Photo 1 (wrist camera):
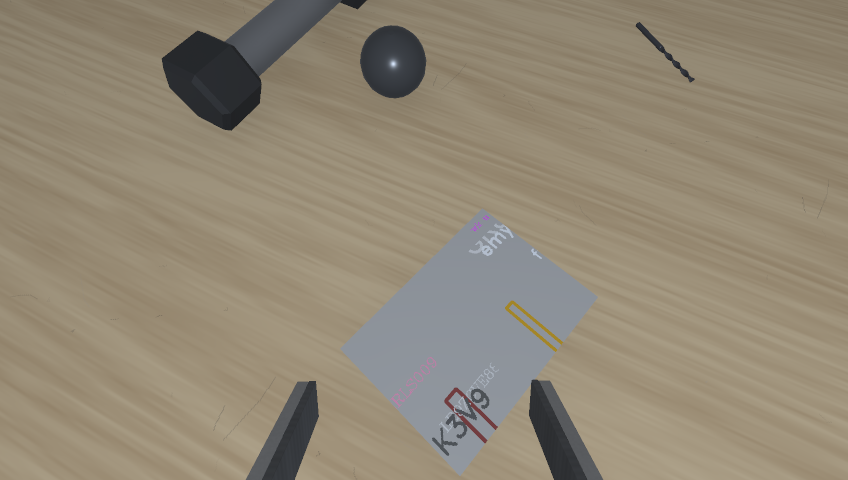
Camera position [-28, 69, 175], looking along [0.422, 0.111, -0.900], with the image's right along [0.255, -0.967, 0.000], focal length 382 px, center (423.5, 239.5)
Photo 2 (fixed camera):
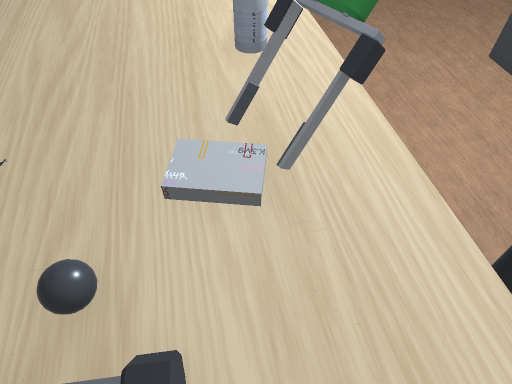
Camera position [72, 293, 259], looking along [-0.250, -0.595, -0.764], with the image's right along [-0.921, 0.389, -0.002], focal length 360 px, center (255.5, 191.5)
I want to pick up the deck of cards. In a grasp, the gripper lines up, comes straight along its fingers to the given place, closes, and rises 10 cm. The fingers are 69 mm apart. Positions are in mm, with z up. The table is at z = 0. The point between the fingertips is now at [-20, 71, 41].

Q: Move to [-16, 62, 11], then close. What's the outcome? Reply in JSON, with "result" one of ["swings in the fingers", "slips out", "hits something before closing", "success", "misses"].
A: {"result": "slips out"}
